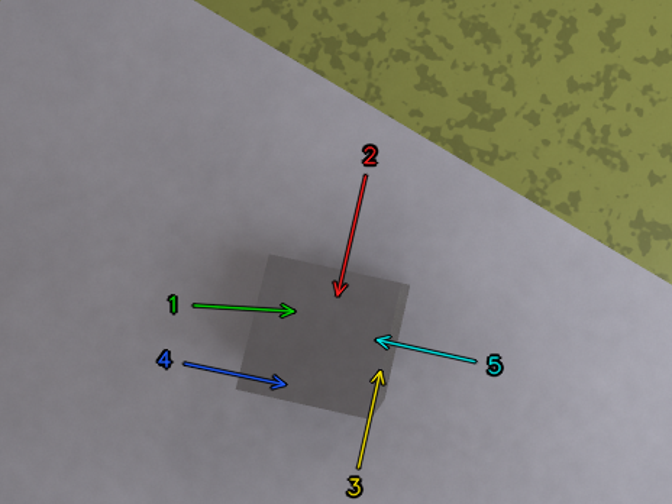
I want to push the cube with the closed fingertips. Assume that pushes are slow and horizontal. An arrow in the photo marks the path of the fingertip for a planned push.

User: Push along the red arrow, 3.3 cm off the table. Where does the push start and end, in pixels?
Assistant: From [365, 175] to [337, 295]

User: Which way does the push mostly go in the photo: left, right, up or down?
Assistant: down

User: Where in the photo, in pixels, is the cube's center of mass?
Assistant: [331, 332]

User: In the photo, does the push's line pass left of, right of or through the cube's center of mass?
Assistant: Through it

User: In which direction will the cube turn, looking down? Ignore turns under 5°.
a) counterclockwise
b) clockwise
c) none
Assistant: c
